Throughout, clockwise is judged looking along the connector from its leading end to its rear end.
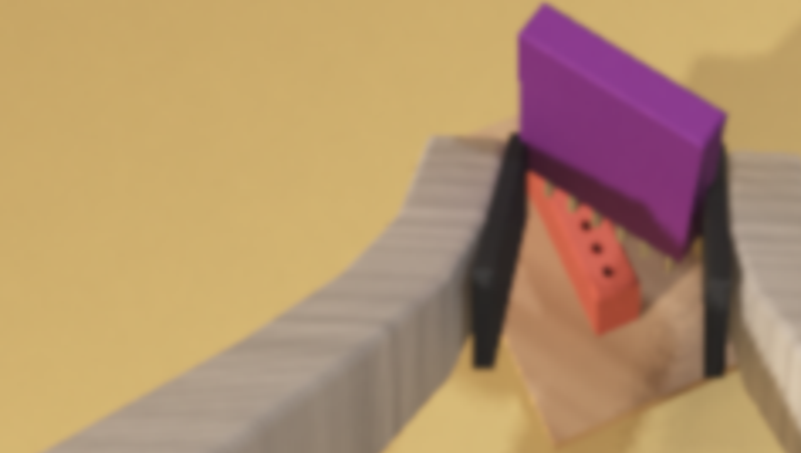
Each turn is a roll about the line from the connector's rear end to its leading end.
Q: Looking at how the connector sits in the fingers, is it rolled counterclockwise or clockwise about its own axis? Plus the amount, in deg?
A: Counterclockwise, 30.3°
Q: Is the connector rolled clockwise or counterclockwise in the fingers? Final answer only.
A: Counterclockwise
